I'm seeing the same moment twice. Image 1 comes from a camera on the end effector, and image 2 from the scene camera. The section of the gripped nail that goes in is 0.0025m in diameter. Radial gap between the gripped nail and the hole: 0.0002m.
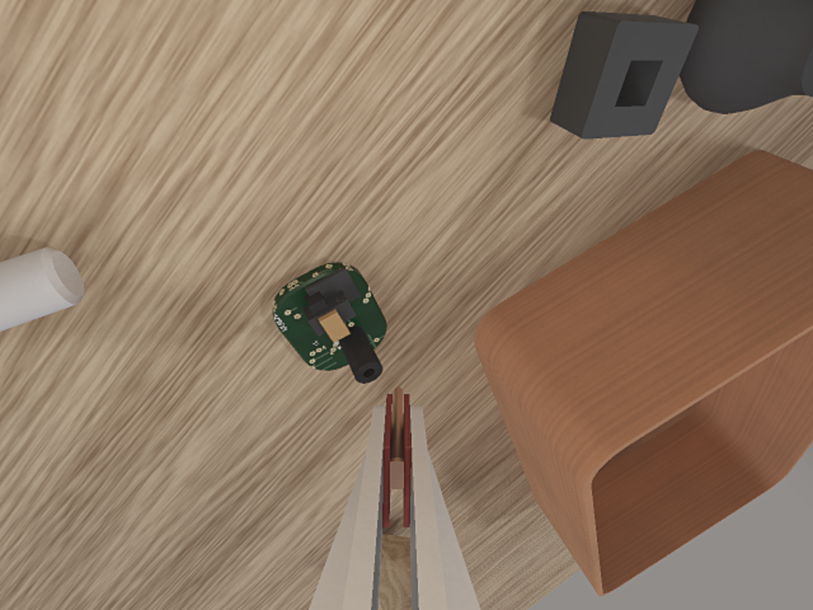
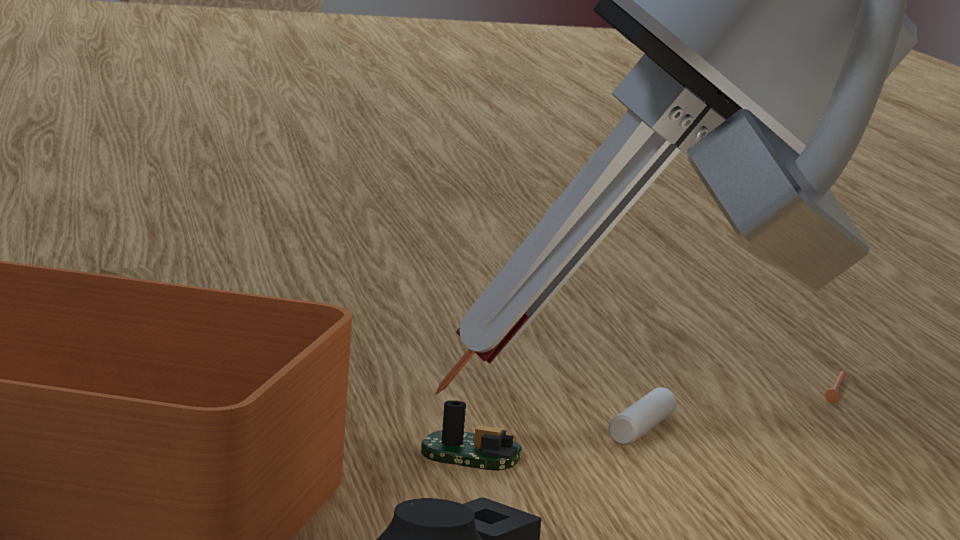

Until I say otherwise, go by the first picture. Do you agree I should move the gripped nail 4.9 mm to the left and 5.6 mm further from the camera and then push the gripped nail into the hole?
No. That move goes the wrong way. Swing the gripped nail's tail end 12.2 degrees to the right and 33.0 degrees further from the camera, pivoting on its tip. Shift the gripped nail 4.9 mm to the left and 5.6 mm nearer to the camera. Then guide it straight in.
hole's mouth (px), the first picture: (369, 372)
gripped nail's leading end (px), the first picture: (398, 386)
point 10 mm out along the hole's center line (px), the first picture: (384, 403)
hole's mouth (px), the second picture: (455, 403)
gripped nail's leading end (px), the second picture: (435, 394)
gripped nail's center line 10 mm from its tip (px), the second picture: (454, 371)
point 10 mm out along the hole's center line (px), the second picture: (457, 374)
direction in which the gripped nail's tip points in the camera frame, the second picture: [-0.63, 0.76, 0.14]
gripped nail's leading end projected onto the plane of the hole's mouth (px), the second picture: (434, 404)
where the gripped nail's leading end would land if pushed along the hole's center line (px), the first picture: (392, 376)
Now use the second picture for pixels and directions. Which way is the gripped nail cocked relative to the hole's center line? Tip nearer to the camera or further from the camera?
nearer
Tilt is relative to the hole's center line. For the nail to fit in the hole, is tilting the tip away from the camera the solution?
Yes
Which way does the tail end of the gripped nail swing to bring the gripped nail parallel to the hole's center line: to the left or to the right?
left
